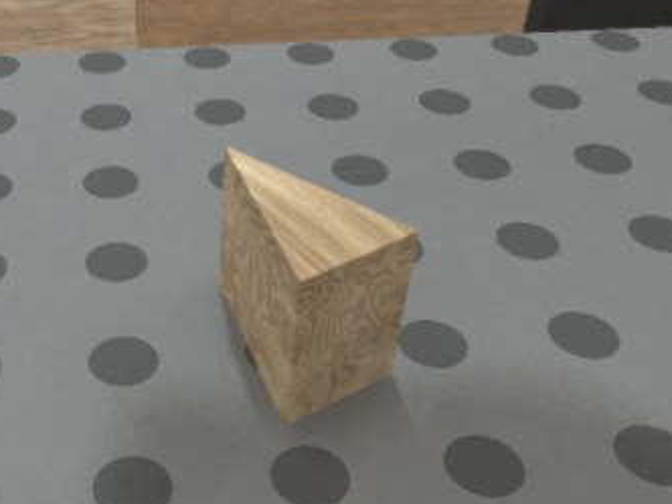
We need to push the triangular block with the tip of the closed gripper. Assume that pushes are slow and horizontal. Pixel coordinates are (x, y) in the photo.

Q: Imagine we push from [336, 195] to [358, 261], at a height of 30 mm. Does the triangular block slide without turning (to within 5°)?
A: No
